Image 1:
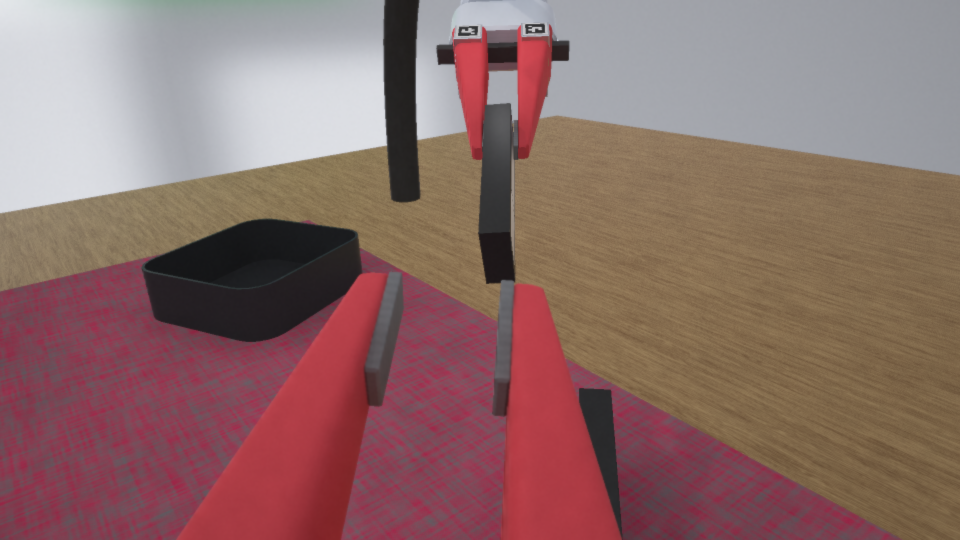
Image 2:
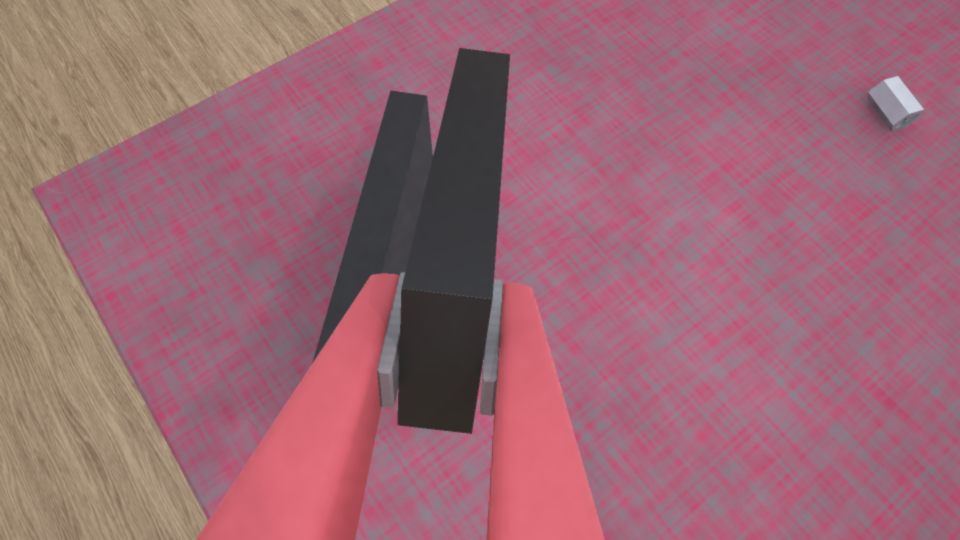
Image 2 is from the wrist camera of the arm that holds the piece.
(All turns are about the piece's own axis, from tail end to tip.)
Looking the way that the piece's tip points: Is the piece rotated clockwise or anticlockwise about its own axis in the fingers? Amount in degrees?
3 degrees clockwise
